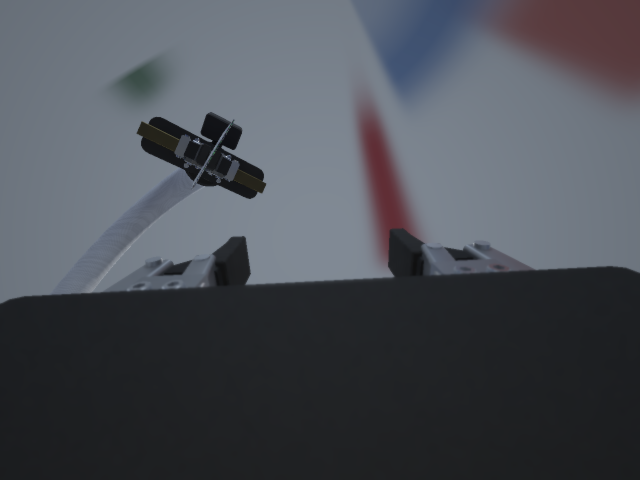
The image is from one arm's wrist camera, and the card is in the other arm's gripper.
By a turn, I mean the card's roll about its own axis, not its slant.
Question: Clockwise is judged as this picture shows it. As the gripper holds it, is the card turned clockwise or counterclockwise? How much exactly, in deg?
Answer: clockwise, 7°
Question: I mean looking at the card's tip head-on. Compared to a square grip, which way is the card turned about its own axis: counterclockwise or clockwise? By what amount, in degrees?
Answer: clockwise, 7°
